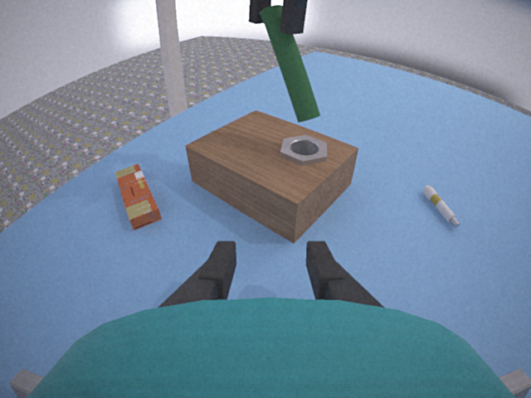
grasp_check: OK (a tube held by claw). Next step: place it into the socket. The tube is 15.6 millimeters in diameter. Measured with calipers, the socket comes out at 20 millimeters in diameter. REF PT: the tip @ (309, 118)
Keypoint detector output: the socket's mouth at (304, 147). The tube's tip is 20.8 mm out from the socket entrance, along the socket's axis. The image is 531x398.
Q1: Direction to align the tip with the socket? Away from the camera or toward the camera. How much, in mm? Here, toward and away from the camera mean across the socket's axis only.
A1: 1.9 mm toward
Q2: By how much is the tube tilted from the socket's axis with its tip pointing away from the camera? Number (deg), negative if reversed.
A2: -20
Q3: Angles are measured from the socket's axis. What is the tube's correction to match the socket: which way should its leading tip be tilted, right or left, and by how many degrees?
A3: Left, 22 degrees
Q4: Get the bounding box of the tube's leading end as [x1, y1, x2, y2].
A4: [297, 115, 320, 122]
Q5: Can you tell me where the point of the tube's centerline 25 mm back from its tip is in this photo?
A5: (297, 82)
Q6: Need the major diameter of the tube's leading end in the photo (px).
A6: 24
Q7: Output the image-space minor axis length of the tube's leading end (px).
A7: 2
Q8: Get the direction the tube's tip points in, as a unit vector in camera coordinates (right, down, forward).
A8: [0.32, 0.91, 0.28]
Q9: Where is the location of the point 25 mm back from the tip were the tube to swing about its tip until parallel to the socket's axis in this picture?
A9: (311, 83)
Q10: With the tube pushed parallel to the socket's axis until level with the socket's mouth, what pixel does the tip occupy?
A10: (306, 145)
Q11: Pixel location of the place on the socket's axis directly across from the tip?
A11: (306, 119)
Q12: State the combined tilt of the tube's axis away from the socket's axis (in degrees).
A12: 30
